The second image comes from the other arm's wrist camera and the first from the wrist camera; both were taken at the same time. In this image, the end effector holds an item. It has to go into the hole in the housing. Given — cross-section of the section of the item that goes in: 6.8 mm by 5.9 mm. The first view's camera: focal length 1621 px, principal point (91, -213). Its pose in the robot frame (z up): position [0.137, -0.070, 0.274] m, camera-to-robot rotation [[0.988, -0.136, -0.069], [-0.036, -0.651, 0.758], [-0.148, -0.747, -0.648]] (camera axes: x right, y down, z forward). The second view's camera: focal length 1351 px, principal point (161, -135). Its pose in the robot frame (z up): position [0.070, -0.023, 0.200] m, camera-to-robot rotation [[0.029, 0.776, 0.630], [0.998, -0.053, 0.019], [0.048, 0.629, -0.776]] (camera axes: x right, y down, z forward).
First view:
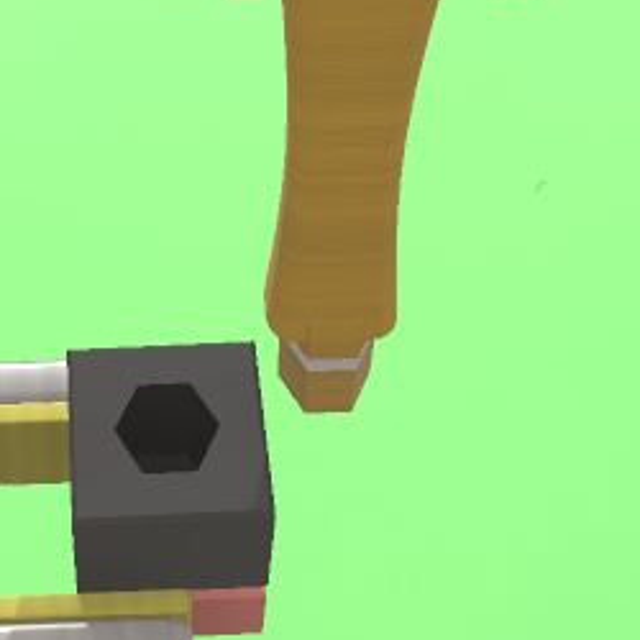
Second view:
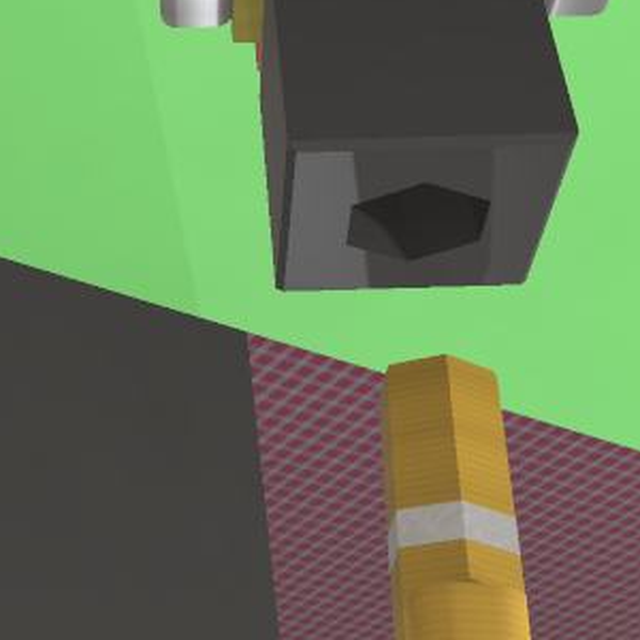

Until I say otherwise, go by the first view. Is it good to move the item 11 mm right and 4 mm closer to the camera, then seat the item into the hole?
Not yet. That move goes the wrong way. Tilt the item's rear end 5° farther from the camera, pivoting on its tip. Move the item 11 mm left and 4 mm closer to the camera. Then push it straight in.
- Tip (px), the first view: (323, 375)
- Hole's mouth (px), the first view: (167, 427)
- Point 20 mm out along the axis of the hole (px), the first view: (168, 285)
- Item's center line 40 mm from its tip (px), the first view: (350, 75)
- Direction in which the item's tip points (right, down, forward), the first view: [0.07, 0.68, 0.73]
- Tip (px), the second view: (436, 381)
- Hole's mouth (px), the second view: (416, 223)
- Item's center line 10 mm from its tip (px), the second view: (455, 576)
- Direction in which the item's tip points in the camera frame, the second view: [0.05, -0.69, 0.72]
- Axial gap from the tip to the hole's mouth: 3 mm
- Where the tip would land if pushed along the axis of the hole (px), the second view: (427, 327)
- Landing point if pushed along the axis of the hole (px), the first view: (320, 395)
